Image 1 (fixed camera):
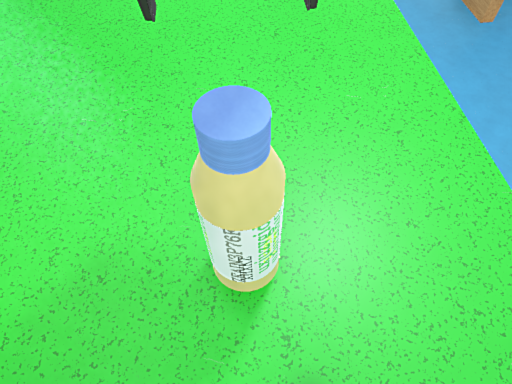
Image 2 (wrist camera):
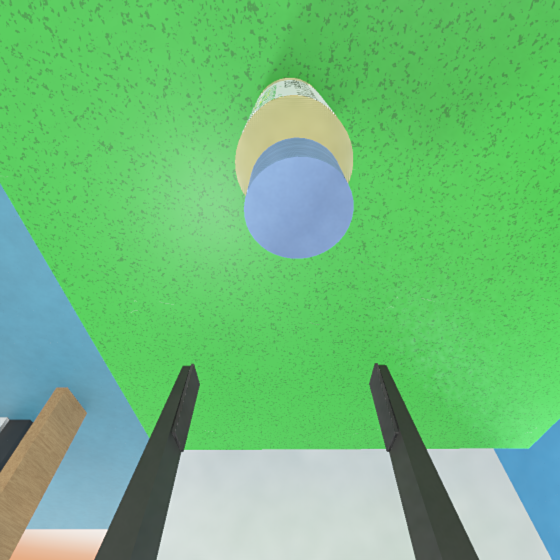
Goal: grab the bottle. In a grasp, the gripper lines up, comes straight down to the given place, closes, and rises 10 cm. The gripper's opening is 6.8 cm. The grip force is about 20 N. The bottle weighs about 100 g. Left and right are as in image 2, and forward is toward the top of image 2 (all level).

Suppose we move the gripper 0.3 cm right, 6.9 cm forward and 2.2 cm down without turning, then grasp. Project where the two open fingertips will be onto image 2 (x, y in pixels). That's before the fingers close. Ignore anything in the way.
(187, 179) and (405, 176)

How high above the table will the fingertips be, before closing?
10.1 cm

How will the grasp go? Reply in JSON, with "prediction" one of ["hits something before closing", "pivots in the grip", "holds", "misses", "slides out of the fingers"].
{"prediction": "holds"}

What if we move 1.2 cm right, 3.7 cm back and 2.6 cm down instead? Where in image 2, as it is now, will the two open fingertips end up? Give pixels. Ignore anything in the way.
(242, 374) and (370, 374)

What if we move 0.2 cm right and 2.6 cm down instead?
(214, 325) and (362, 324)
